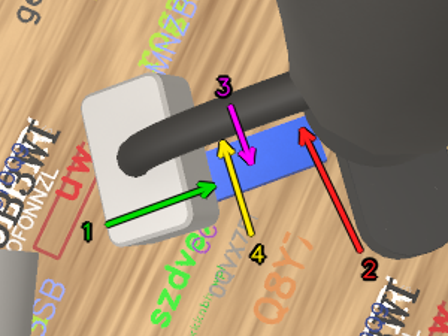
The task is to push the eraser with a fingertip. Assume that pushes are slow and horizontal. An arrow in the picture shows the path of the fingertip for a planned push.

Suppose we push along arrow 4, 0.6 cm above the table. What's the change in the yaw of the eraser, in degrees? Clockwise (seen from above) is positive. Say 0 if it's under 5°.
52
